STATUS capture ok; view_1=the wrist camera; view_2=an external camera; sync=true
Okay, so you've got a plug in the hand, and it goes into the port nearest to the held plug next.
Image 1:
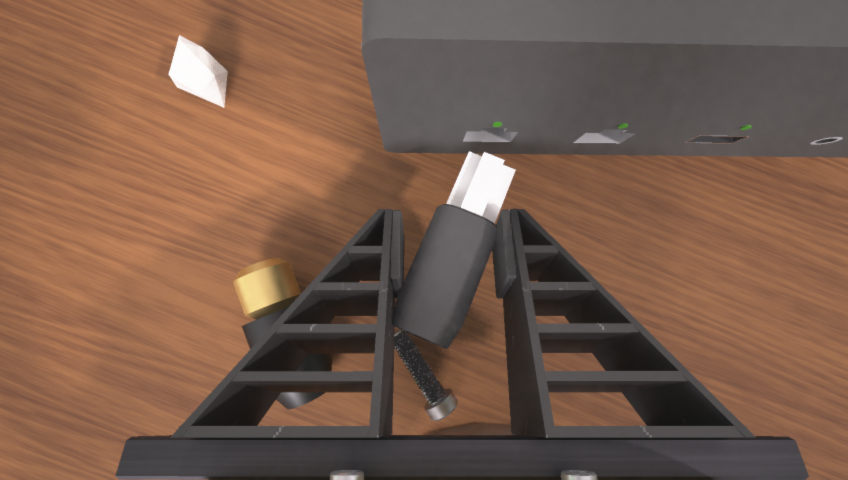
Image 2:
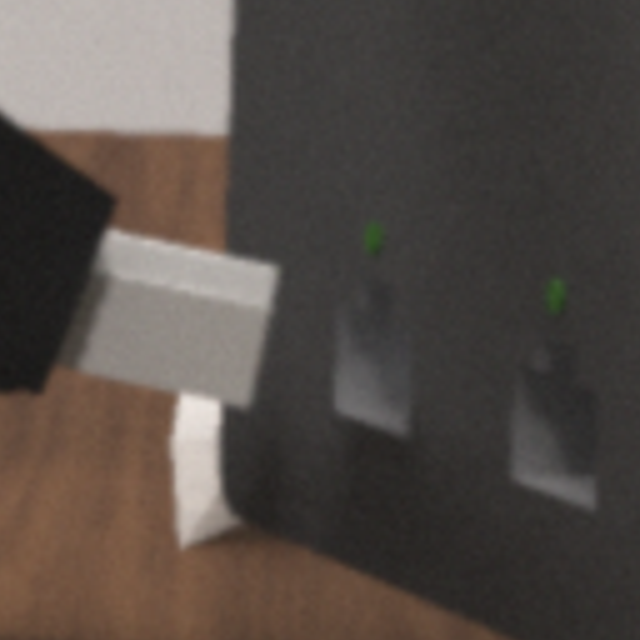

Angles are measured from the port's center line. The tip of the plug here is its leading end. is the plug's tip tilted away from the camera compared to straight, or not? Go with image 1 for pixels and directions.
yes

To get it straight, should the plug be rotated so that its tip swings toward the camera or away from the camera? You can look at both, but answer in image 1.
Toward the camera

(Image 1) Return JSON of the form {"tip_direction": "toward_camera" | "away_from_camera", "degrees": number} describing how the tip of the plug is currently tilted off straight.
{"tip_direction": "away_from_camera", "degrees": 16}

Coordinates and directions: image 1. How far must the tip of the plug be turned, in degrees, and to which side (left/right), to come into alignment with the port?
21 degrees, left

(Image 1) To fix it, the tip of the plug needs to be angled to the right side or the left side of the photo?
It needs to be angled to the left side.

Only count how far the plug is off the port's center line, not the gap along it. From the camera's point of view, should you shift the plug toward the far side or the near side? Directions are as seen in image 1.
The far side

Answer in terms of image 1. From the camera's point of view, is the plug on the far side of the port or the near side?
The near side
